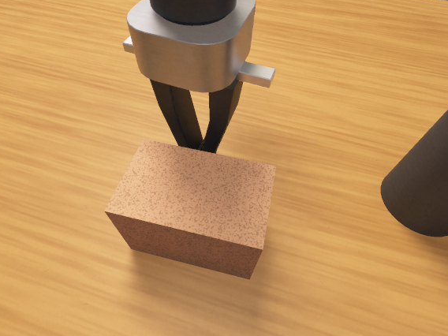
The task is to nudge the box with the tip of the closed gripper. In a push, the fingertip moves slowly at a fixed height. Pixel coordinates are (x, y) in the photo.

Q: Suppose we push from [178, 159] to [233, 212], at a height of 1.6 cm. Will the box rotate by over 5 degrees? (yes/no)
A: yes
